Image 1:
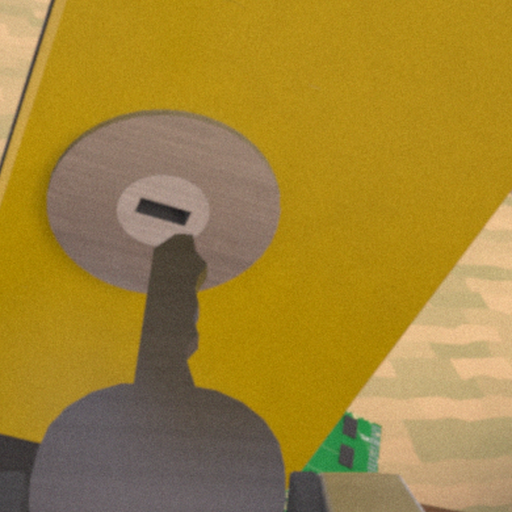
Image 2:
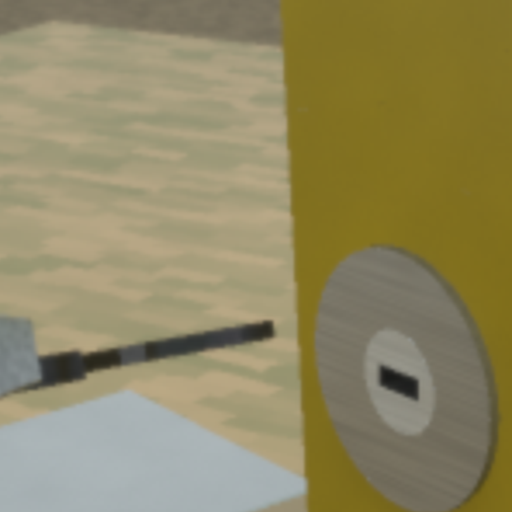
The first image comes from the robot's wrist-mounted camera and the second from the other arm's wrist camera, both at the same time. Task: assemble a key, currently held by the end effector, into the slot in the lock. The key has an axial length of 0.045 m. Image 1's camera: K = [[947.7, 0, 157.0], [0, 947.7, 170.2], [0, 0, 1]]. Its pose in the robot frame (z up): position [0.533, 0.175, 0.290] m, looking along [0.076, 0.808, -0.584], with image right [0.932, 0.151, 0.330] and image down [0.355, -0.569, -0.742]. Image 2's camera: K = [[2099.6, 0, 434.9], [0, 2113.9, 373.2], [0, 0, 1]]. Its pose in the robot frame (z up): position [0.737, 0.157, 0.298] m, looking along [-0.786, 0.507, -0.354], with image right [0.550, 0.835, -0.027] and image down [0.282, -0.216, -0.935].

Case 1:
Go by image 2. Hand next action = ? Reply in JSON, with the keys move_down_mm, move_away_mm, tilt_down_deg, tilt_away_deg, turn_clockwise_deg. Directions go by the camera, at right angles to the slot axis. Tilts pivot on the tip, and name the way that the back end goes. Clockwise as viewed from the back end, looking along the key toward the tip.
{"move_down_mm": 9.9, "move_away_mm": 3.8, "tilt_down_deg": 5, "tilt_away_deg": -3, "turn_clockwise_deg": 19}
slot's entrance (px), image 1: (163, 211)
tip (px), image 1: (184, 240)
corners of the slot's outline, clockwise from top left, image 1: (140, 196), (191, 211), (184, 226), (134, 211)
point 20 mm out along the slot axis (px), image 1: (158, 320)
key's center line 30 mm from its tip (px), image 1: (162, 446)
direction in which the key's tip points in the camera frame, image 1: [0.09, -0.53, 0.84]
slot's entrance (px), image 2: (398, 382)
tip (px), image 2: (269, 329)
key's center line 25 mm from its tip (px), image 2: (59, 367)
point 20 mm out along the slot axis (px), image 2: (257, 429)
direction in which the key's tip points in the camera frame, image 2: [0.81, -0.17, 0.56]
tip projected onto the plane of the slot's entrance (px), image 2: (392, 293)
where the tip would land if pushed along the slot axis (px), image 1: (185, 151)
